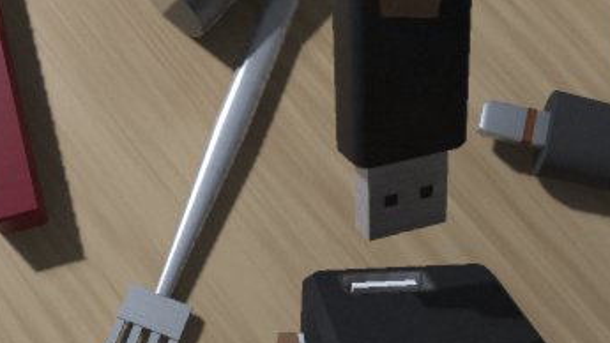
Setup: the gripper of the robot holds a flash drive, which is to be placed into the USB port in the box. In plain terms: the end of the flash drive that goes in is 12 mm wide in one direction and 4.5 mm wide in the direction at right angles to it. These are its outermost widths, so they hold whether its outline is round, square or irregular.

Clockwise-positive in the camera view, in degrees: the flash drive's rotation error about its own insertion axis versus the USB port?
-12°
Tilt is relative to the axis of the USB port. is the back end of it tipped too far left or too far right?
left
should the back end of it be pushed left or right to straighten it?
right
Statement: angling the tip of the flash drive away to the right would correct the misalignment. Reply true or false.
false
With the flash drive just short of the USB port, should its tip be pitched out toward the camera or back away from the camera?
Out toward the camera
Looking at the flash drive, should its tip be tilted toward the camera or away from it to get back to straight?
toward
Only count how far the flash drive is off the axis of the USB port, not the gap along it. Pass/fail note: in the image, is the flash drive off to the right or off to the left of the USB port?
Off to the right
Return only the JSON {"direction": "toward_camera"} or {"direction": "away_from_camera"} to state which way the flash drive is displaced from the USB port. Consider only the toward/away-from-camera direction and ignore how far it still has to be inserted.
{"direction": "toward_camera"}
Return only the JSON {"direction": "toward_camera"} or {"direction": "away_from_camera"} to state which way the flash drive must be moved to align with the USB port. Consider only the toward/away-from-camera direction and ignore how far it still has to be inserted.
{"direction": "away_from_camera"}
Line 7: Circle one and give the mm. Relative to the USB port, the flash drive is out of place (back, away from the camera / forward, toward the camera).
Forward, toward the camera, 3.6 mm
